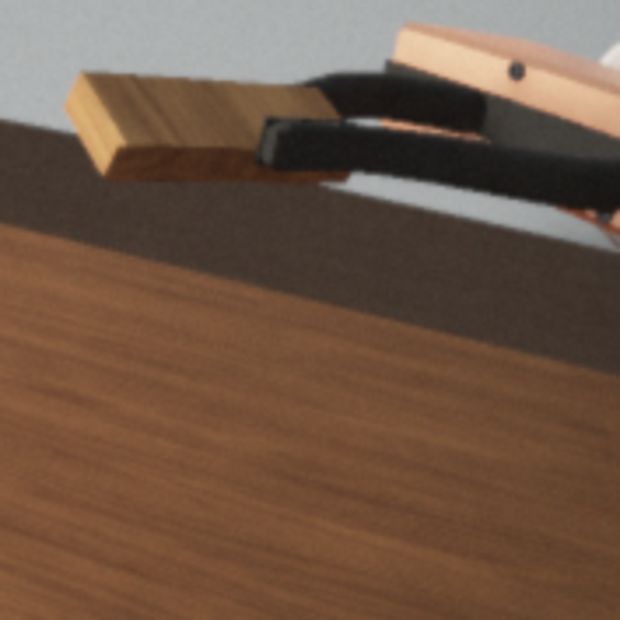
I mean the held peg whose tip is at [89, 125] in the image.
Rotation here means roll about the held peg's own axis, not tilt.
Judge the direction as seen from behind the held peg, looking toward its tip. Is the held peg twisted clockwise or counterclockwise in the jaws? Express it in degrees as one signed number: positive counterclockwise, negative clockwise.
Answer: 26
